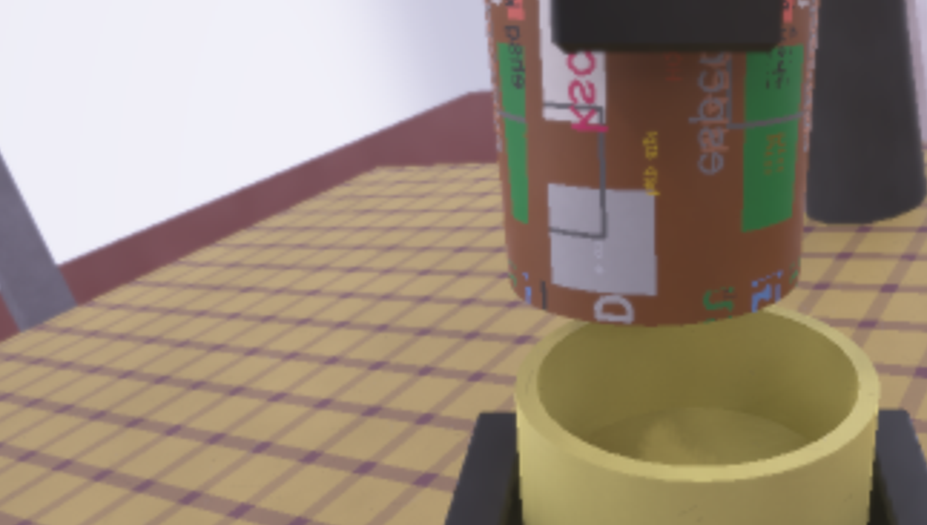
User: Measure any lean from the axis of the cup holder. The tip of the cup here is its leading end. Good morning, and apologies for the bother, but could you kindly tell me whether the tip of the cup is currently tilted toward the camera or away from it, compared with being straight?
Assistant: Toward
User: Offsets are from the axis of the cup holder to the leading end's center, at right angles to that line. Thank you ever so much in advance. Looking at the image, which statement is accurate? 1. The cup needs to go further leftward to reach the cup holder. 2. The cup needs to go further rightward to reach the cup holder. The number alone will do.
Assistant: 2
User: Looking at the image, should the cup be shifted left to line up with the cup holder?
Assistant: No
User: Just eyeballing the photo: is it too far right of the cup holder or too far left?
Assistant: It's too far left.
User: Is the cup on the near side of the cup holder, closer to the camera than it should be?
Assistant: No
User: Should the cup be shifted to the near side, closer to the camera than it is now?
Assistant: Yes
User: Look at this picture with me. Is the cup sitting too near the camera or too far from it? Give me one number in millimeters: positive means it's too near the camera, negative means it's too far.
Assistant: -6.7 mm
